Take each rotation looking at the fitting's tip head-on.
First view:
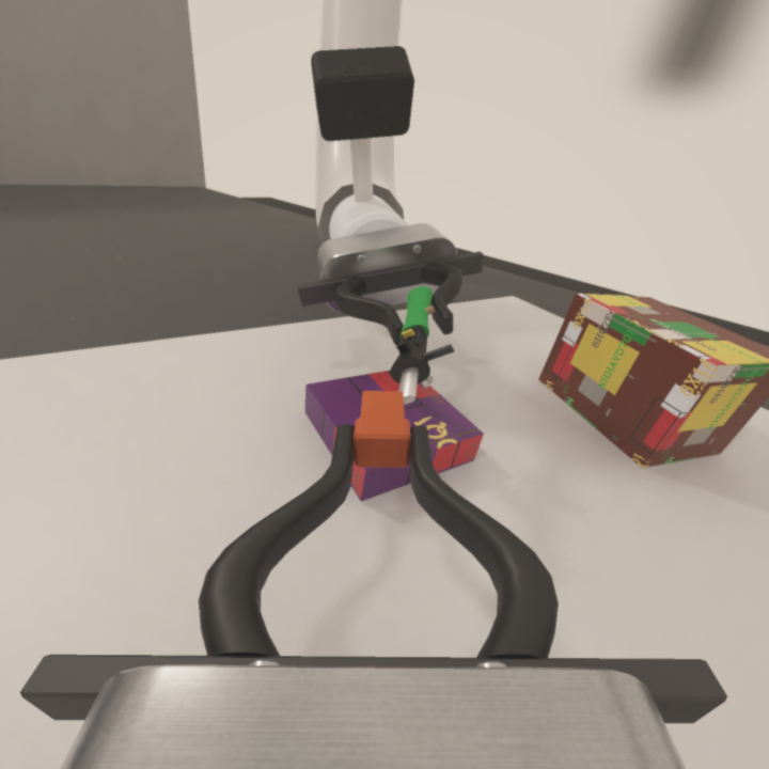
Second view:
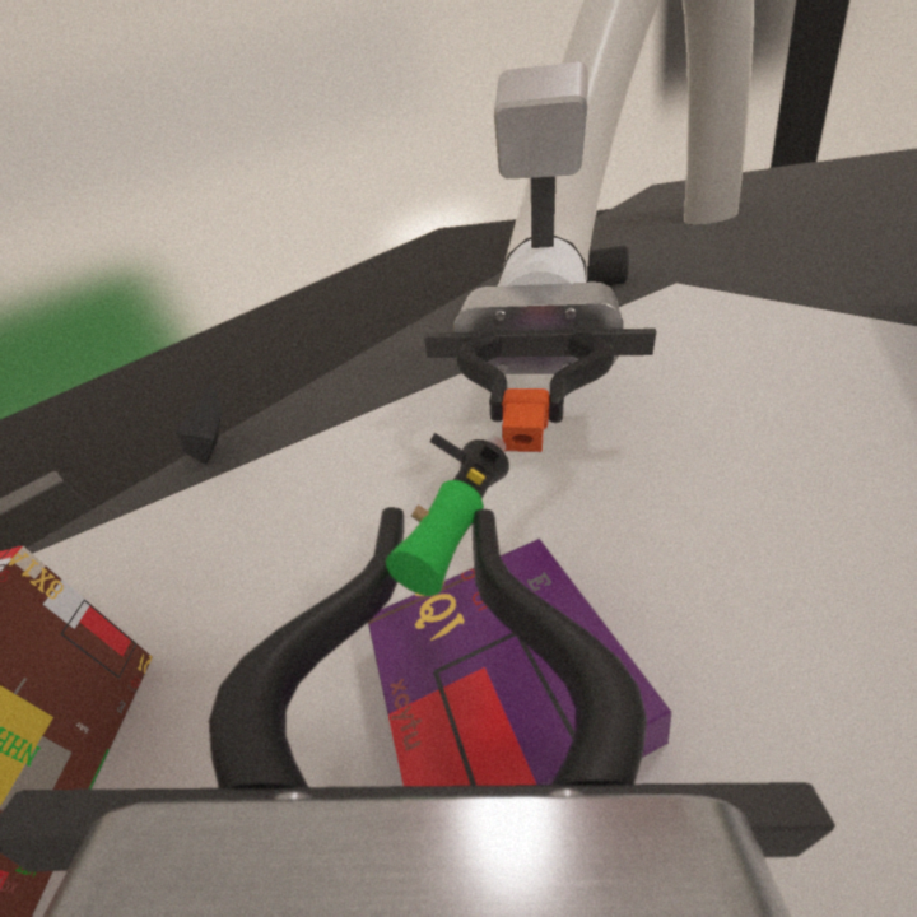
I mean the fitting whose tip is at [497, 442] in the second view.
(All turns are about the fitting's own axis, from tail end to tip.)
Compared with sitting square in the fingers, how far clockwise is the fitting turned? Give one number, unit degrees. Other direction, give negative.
-25.4
